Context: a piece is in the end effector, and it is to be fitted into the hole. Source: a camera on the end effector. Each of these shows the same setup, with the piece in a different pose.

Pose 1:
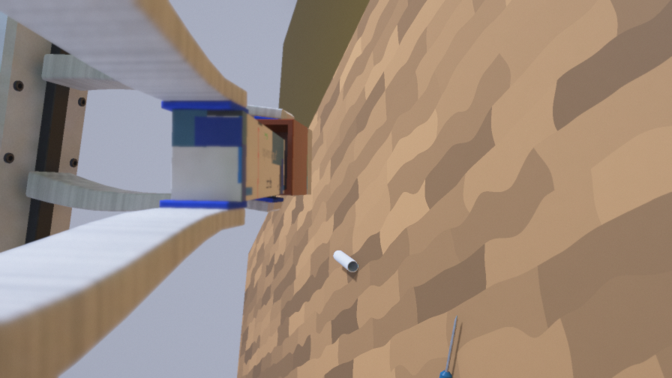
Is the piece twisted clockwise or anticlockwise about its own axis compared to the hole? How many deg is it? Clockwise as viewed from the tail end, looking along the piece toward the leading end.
0 deg
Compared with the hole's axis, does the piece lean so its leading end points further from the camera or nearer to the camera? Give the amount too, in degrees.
Further, 7 deg
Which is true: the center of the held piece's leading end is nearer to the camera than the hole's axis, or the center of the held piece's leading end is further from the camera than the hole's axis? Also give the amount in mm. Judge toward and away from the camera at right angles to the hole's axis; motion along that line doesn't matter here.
Nearer, 3 mm
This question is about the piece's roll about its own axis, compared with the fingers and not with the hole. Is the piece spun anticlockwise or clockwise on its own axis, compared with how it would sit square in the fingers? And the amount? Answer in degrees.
0 deg
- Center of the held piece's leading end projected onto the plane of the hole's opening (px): (265, 166)

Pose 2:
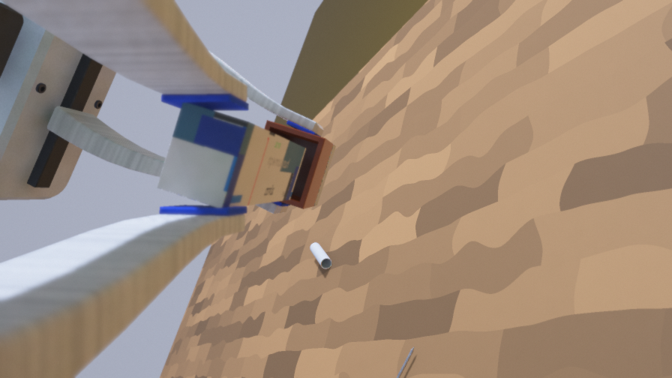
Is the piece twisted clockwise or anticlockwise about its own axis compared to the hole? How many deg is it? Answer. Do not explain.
0 deg
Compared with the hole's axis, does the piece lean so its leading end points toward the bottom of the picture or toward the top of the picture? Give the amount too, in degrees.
0 deg
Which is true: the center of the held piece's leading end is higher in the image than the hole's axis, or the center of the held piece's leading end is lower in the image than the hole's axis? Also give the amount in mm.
Lower, 2 mm
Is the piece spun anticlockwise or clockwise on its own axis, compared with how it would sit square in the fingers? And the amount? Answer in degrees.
Clockwise, 17 deg
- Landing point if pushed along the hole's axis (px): (283, 168)
